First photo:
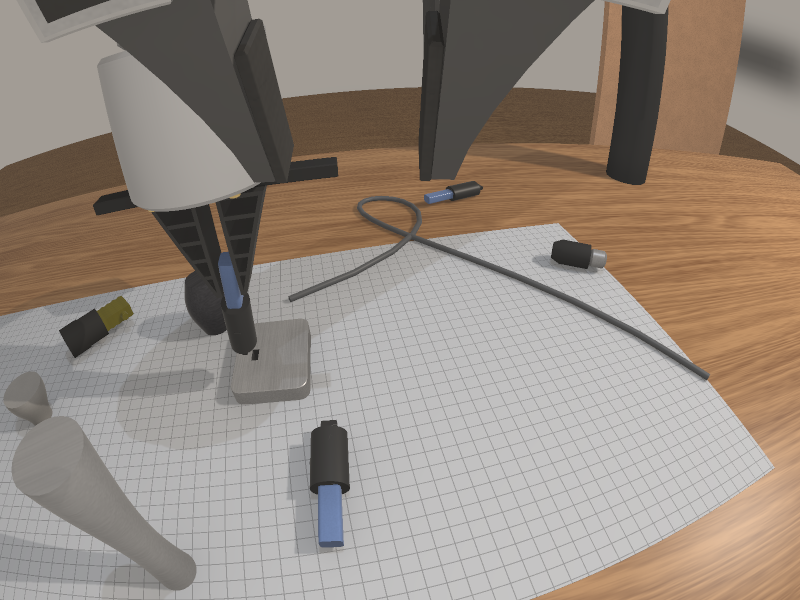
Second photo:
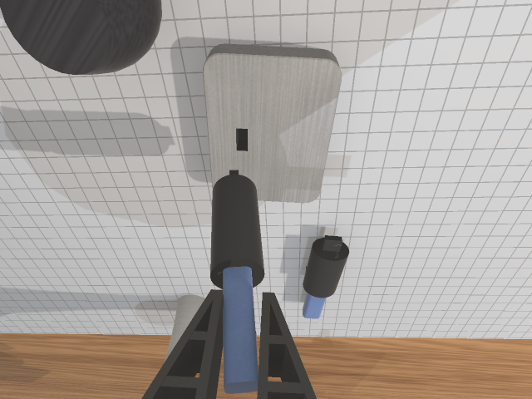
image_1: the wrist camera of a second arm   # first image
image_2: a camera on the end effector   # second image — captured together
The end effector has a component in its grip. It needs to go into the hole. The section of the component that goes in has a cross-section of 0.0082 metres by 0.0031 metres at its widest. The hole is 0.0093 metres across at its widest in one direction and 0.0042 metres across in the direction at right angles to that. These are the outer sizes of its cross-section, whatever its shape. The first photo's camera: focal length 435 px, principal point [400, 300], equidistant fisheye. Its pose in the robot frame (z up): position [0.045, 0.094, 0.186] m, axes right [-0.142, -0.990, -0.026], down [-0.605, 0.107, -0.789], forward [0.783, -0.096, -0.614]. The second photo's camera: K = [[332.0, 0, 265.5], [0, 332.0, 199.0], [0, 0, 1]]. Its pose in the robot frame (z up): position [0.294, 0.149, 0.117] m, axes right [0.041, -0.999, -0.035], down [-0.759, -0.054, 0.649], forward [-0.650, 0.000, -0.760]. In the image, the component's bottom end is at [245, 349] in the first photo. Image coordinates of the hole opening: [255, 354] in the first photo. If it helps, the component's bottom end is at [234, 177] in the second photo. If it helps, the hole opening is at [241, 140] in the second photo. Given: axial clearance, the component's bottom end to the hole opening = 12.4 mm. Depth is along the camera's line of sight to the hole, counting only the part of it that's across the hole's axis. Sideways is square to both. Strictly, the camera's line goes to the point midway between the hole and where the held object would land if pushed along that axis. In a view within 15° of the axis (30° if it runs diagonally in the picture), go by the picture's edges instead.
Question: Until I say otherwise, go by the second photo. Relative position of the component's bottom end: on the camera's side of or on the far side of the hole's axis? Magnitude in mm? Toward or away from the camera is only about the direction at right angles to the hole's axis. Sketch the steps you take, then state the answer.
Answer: The second photo: tip at [234, 177], hole at [241, 140]
The first photo: tip at [245, 349], hole at [255, 354]
Let g be the gap along the axis, d the offset away from the second photo's camera, and s the offset to the right in the second photo
s ≈ -0.3 mm
In the second photo it looks 13.5 mm out along the axis: 0.51 g + 0.86 d = 13.5
In the first photo it looks 4.5 mm out along the axis: 0.75 g - 0.59 d - 0.32 s = 4.5
Solving: g = 12.4 mm, d = 8.3 mm
Answer: 8.3 mm to the far side
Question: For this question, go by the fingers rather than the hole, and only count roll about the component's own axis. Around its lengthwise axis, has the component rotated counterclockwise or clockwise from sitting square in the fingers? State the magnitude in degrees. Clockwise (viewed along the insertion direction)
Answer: 1° clockwise
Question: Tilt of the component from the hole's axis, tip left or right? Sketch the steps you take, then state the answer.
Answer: Tip at [234, 177]
50 mm back along its center line: [239, 316]
If it were straight, that would be at [211, 302]
The difference has a component of 29.9 px right
At about 4.05 px/mm, that's 29.9 / 4.05 = 7.4 mm
Its tail end leans asin(7.4 / 50) = 9° that way, so its tip points left
Answer: Left
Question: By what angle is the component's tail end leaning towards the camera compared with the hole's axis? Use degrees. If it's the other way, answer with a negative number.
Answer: -7
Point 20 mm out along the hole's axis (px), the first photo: [246, 329]
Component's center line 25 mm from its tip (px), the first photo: [239, 319]
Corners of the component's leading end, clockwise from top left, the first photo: [243, 344], [248, 344], [247, 355], [242, 355]
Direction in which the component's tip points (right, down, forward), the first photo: [-0.12, 0.71, 0.70]
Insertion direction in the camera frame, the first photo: [0.03, 0.79, 0.61]
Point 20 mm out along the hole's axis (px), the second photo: [236, 171]
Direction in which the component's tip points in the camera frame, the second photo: [-0.09, -0.75, 0.66]
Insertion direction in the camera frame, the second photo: [0.04, -0.65, 0.76]
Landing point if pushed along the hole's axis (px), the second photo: [237, 158]
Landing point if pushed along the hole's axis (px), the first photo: [251, 364]
